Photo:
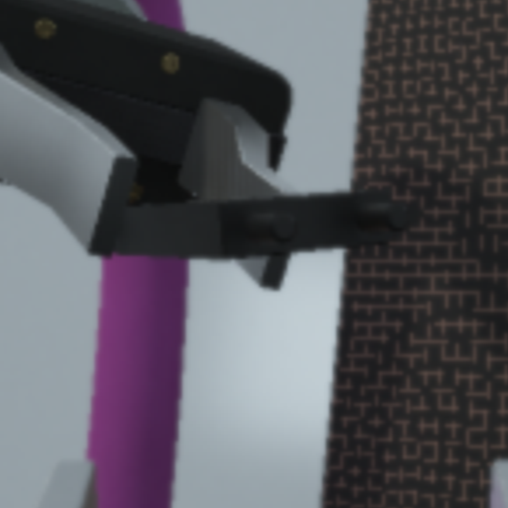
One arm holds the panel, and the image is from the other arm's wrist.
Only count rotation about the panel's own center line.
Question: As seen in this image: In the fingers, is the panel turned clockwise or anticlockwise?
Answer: Anticlockwise
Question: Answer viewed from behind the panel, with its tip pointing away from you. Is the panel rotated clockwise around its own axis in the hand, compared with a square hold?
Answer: Yes
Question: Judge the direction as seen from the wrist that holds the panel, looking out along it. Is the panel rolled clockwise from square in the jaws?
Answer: Yes
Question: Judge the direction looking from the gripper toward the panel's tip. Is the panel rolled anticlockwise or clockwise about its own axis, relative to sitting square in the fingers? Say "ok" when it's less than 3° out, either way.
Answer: Clockwise
